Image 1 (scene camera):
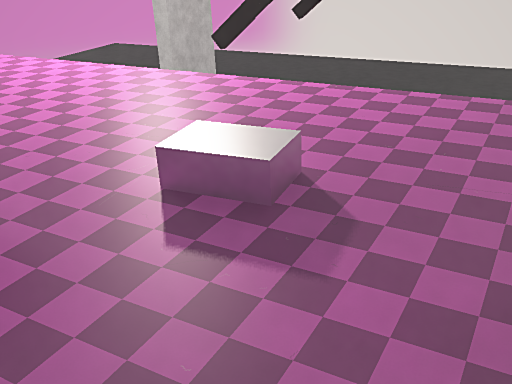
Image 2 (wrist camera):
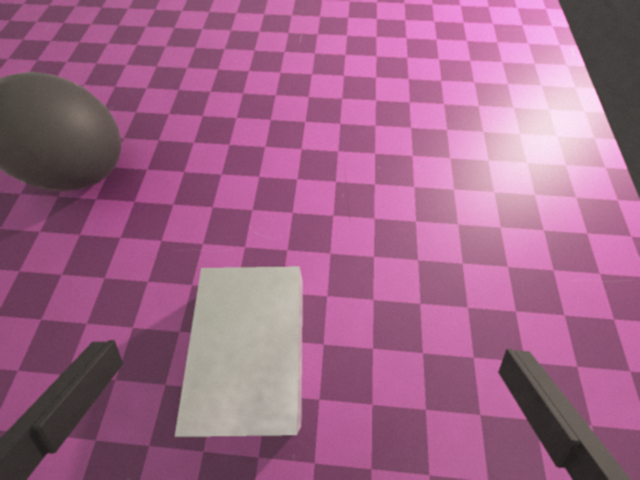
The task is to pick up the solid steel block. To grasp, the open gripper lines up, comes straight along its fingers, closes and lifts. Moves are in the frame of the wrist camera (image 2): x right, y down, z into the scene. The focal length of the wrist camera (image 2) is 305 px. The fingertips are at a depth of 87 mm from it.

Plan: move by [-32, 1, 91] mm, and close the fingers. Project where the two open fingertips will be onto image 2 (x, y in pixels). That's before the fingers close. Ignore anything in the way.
[167, 295] and [352, 299]

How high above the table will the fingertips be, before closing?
10 mm

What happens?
It's held firmly, and lifts cleanly.
